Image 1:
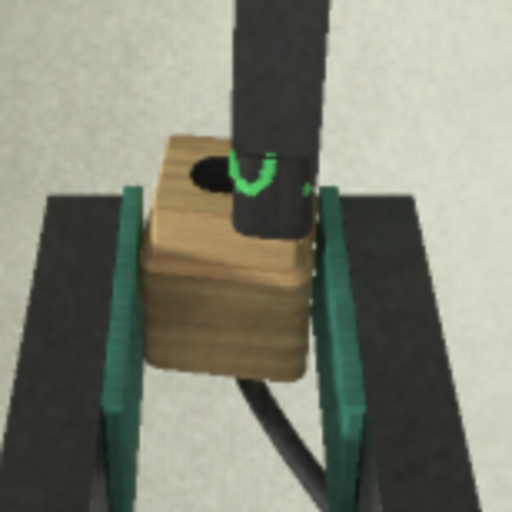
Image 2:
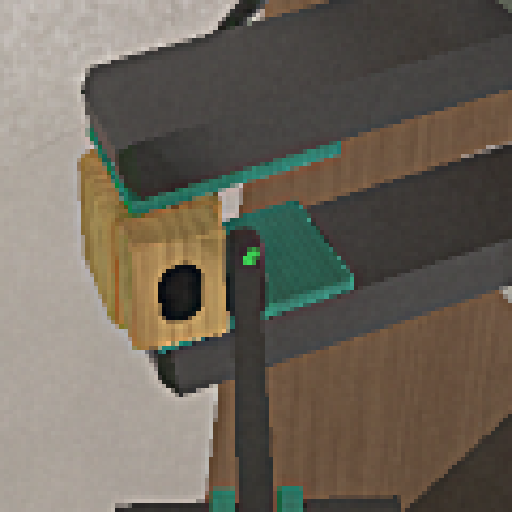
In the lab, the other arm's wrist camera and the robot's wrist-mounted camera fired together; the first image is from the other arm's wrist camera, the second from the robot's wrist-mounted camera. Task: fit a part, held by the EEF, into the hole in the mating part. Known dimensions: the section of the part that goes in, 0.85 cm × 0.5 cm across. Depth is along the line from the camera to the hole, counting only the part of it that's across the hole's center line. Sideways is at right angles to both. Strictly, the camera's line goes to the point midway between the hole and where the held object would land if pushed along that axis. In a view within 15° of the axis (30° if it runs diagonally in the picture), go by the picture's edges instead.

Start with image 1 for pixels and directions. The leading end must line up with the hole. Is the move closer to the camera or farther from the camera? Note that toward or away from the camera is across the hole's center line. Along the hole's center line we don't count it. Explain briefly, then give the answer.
Image 1: leading end at (271, 228), hole at (231, 175)
Image 2: leading end at (244, 253), hole at (181, 293)
Let g be the gap along the axis, d the offset away from image 1's camera, and s the offset to the right in image 1
s ≈ 4.4 mm
In image 1 it looks -5.3 mm out along the axis: 0.74 g + 0.68 d - 0.02 s = -5.3
In image 2 it looks 9.5 mm across the axis (right is positive): -0.96 d + 0.26 s = 9.5
Solving: g = 1.0 mm, d = -8.7 mm
Answer: farther
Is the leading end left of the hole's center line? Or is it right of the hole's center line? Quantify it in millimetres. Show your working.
Leading end at (271, 228), hole at (231, 175)
Gap along the axis ≈ 0.9 mm
Pushed straight in, it lands at (271, 234)
Its miss has a component of 40.8 px right
Scale that way ≈ 9.2 px/mm
Offset = 40.8 / 9.2 = 4.4 mm
Answer: right, 4.4 mm
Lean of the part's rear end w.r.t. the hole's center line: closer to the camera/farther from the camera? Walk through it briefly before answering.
If it were straight, the part would be seen about 45° from end-on
It's seen about 62° from end-on
Its rear end leans 62 - 45 = 17° farther from the camera, so its leading end points closer to the camera
Answer: farther
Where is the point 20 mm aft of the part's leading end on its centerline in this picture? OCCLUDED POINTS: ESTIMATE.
(280, 45)
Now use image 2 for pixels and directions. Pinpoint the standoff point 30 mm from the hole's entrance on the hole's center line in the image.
(256, 446)
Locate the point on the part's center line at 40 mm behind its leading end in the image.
(253, 474)
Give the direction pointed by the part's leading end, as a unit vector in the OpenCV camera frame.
[-0.02, -0.48, 0.87]
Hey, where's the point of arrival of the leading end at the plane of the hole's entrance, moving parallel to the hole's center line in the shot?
(241, 249)
